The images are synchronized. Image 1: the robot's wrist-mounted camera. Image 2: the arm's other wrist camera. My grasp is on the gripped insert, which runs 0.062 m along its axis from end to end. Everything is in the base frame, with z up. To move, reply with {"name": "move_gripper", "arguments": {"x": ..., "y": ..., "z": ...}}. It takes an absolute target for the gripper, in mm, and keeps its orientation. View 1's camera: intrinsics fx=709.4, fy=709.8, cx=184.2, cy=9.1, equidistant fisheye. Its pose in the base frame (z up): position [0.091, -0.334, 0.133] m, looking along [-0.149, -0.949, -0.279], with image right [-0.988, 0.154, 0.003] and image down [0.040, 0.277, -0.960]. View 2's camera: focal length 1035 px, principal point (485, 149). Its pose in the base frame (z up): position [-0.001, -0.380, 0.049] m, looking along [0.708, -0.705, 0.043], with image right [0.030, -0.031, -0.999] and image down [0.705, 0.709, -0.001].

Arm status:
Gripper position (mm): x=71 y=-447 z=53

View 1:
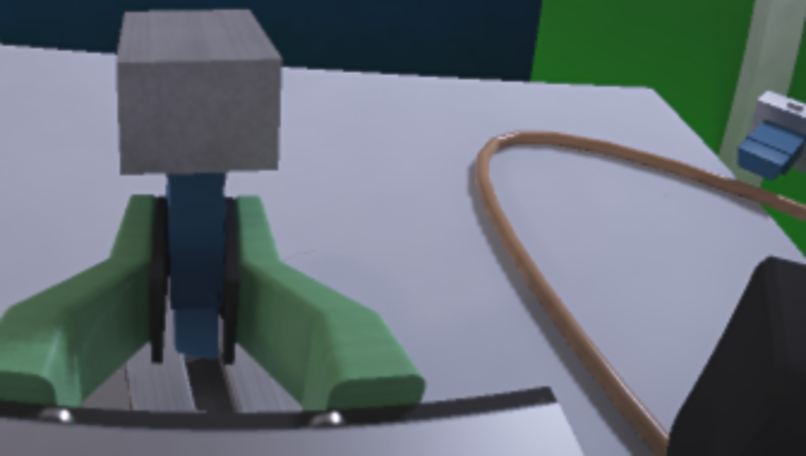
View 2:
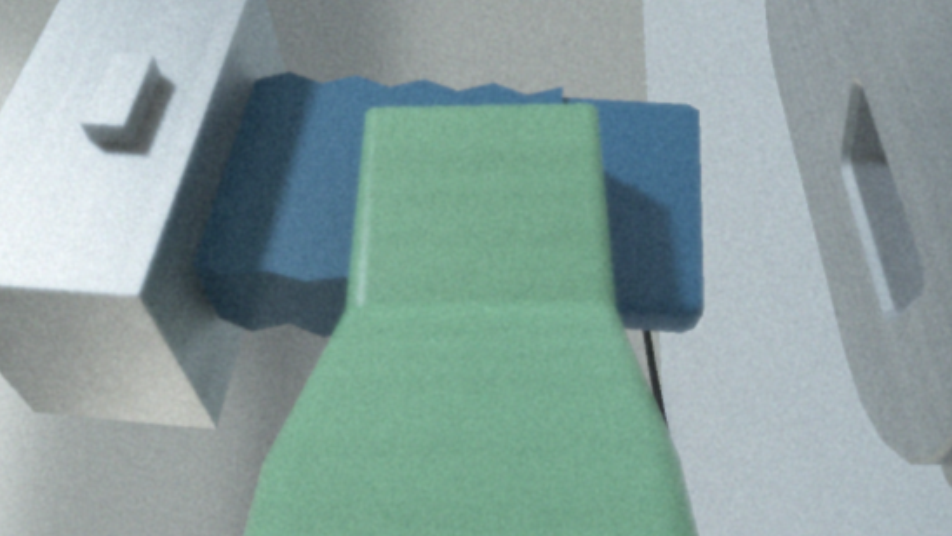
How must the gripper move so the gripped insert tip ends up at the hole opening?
{"name": "move_gripper", "arguments": {"x": 68, "y": -447, "z": 38}}
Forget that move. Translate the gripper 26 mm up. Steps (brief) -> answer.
Now at x=71 y=-447 z=53
Move by x=0 y=0 z=26
x: 71 + 0 = 71
y: -447 + 0 = -447
z: 53 + 26 = 79
=> {"name": "move_gripper", "arguments": {"x": 71, "y": -447, "z": 79}}
